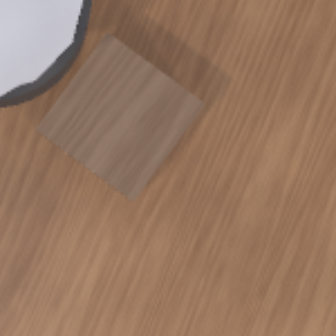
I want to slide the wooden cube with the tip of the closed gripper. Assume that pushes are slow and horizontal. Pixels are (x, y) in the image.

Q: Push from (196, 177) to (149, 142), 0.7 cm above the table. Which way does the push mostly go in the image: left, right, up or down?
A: left

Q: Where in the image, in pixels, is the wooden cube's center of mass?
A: (118, 118)

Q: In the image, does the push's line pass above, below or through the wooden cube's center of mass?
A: Through it

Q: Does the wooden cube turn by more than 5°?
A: No
